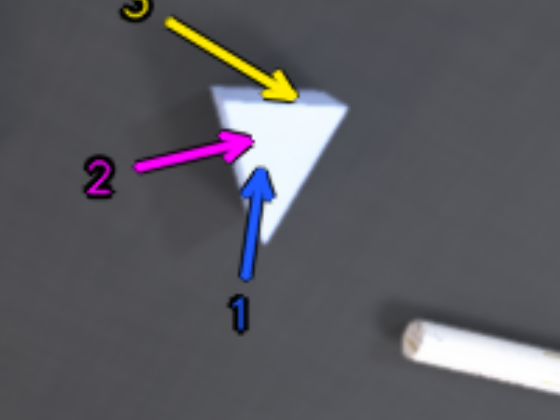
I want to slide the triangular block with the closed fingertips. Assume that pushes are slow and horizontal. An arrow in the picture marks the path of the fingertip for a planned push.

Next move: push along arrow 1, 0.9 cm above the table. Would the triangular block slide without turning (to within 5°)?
Yes.

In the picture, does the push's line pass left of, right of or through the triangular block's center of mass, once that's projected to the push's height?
Through it

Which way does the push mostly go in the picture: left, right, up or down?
up
